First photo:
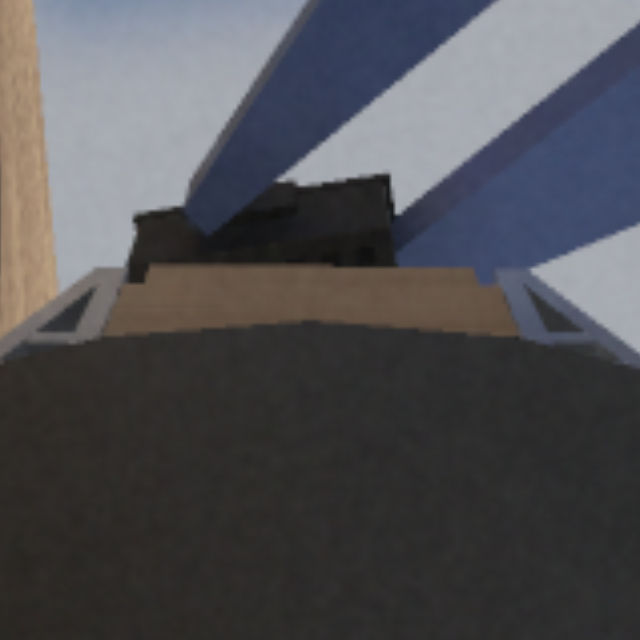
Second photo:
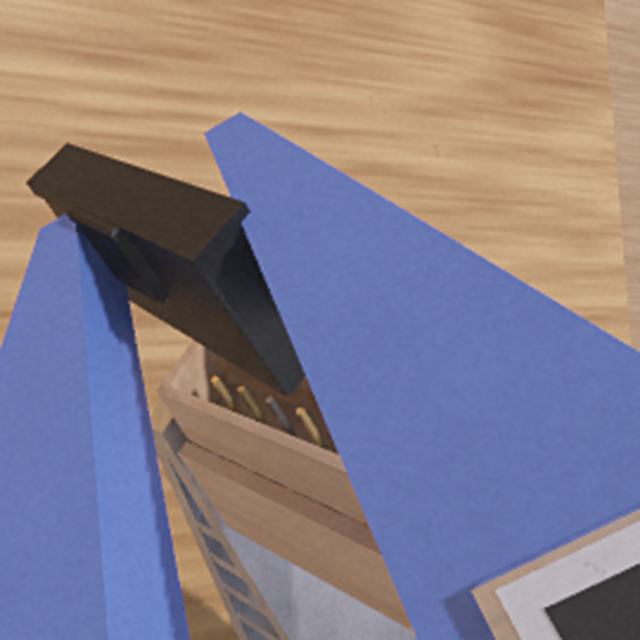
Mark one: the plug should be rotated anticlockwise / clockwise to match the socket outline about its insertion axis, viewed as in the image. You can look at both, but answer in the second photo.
anticlockwise

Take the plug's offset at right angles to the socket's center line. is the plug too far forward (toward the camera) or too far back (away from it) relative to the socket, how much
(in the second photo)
too far back, 5.1 mm

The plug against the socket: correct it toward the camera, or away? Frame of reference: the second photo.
toward the camera

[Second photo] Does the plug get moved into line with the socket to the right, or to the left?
right

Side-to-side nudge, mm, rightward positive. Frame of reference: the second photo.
3.1 mm

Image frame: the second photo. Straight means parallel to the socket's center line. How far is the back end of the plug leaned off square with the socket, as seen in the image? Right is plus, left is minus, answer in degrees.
-3°

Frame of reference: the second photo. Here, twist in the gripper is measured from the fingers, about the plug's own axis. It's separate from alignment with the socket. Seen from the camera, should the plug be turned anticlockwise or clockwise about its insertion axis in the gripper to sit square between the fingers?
Clockwise
